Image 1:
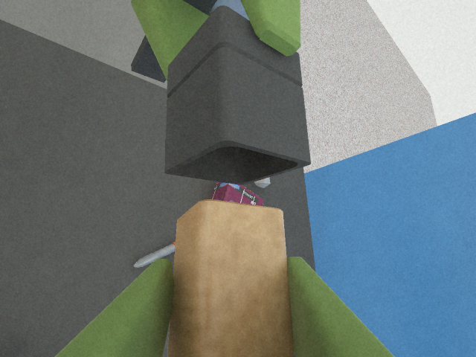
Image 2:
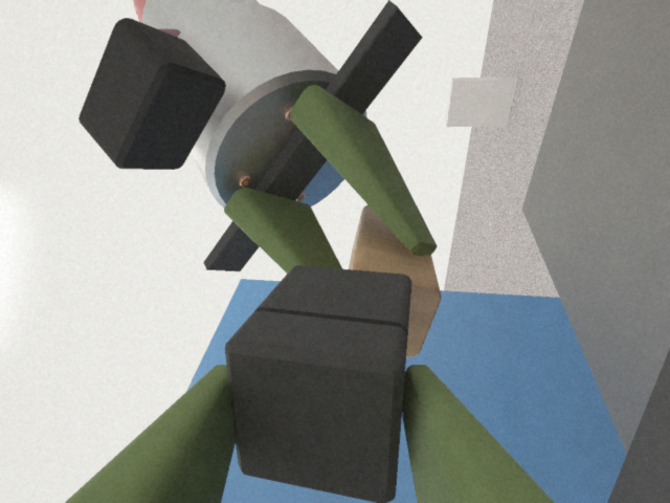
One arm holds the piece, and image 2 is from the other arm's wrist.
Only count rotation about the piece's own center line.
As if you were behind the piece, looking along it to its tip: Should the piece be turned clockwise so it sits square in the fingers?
no
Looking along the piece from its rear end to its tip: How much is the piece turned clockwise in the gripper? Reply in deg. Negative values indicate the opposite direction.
27
